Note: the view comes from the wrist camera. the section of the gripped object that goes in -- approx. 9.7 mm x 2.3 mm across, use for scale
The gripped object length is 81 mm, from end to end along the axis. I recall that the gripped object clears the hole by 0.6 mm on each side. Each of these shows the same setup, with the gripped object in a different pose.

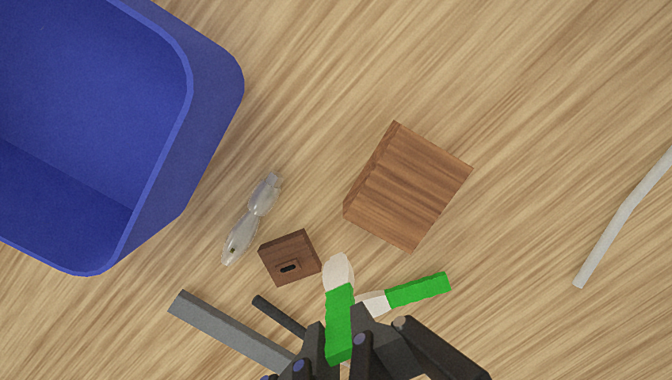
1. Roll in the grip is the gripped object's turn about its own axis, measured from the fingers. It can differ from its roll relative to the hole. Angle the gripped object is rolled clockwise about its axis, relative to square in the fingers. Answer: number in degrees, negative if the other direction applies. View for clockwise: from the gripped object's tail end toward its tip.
+3

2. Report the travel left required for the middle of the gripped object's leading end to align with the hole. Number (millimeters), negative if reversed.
+28.7

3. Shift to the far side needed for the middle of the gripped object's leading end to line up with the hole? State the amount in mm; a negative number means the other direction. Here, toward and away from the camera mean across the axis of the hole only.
+16.3

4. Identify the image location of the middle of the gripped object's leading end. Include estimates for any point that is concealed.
[336, 255]

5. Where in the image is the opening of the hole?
[287, 268]

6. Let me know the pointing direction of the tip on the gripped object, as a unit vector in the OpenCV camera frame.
[-0.03, -0.26, 0.96]

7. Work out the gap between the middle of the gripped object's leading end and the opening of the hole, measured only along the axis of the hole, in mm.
1.4 mm

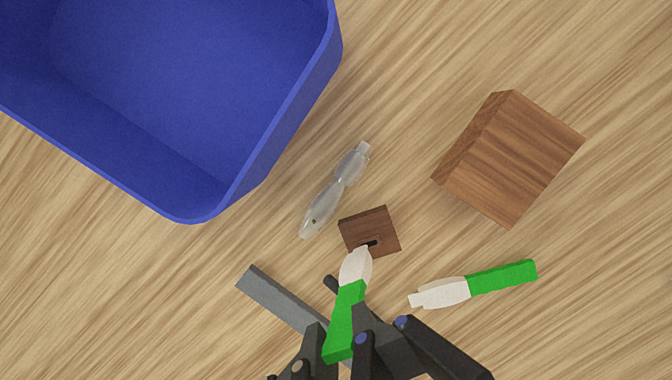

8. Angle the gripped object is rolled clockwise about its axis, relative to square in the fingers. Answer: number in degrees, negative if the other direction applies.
0

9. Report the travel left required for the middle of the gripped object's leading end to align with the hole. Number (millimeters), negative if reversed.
-5.4

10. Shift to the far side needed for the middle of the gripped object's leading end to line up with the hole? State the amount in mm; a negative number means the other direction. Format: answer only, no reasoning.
-2.0

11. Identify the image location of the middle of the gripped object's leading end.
[360, 248]

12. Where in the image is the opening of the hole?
[369, 244]

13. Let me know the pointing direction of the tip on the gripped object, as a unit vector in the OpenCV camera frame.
[0.18, -0.33, 0.93]

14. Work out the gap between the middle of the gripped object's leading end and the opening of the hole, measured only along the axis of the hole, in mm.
0.8 mm

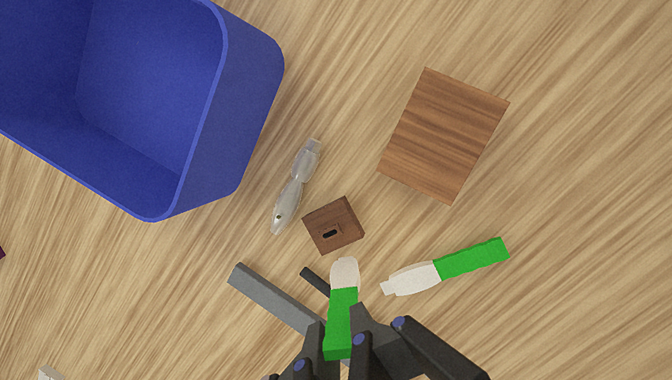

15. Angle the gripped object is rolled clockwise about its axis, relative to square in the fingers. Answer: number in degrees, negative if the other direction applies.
+20

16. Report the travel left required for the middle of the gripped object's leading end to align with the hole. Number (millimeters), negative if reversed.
+12.9

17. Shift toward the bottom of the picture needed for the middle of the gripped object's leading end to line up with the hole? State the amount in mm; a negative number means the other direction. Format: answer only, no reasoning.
-11.9

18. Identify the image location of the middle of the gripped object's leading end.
[346, 258]

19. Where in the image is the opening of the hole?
[329, 233]

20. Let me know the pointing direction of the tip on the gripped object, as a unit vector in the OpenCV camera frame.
[0.06, -0.23, 0.97]

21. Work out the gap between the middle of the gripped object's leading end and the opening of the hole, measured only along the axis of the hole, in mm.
8.6 mm

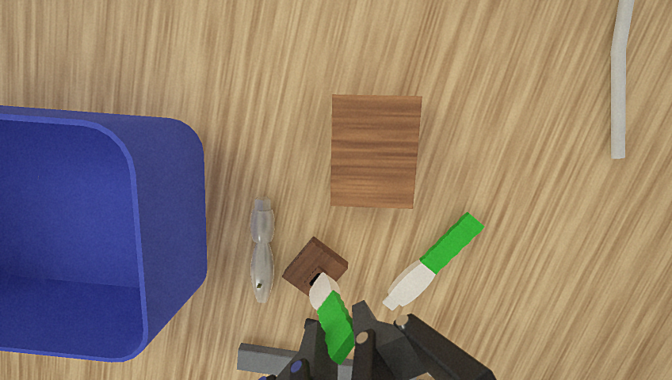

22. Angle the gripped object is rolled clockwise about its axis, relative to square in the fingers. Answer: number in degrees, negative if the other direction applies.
-22

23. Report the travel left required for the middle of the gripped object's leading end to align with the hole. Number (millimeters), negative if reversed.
+2.0

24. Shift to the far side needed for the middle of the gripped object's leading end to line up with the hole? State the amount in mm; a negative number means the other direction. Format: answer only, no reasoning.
+1.6

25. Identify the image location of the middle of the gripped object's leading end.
[318, 279]

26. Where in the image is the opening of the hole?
[315, 279]

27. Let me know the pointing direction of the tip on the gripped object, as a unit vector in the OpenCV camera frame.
[-0.18, -0.04, 0.98]

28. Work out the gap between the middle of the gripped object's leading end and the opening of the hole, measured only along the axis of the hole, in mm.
1.7 mm

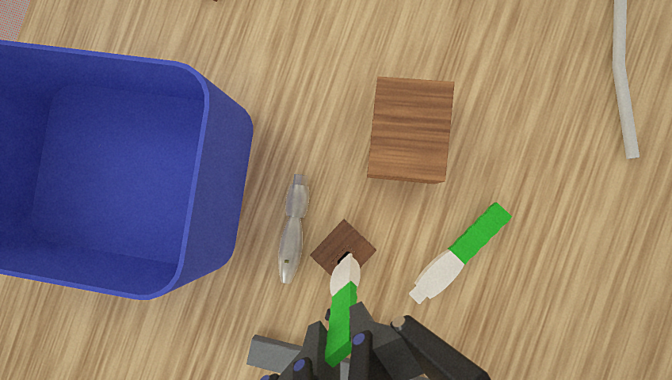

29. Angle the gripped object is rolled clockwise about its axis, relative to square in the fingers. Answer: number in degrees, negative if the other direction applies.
-16

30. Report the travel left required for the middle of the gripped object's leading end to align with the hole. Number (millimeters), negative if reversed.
+1.8

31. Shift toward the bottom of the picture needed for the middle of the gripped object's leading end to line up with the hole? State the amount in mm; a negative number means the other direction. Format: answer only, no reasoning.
+0.4

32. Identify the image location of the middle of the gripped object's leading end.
[346, 258]

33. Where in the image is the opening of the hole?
[343, 258]

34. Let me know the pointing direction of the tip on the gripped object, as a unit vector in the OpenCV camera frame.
[0.06, -0.23, 0.97]

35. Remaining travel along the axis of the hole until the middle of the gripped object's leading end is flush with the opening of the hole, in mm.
Unclear from nearly end-on: roughly 0 to 14 mm. A look from the side would settle it.

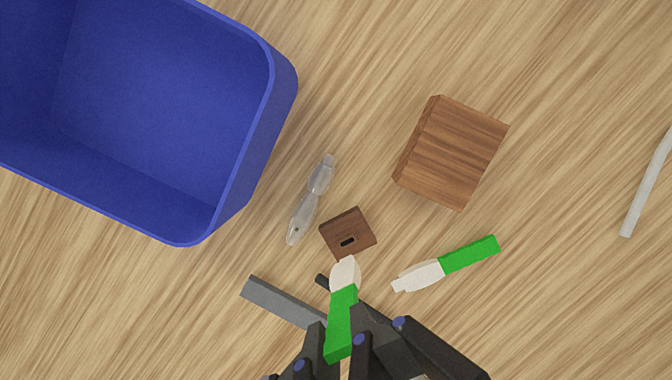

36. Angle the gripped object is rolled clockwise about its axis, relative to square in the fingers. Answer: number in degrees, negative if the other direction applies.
0

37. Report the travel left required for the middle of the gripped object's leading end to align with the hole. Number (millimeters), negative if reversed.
0.0

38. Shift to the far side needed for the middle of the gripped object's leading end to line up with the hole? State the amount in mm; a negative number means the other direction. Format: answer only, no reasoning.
0.0

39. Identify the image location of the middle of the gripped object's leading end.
[346, 258]

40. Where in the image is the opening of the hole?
[347, 242]

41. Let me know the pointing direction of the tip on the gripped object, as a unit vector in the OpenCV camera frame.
[0.06, -0.23, 0.97]

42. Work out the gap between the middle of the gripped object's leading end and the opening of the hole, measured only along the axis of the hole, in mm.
25.8 mm
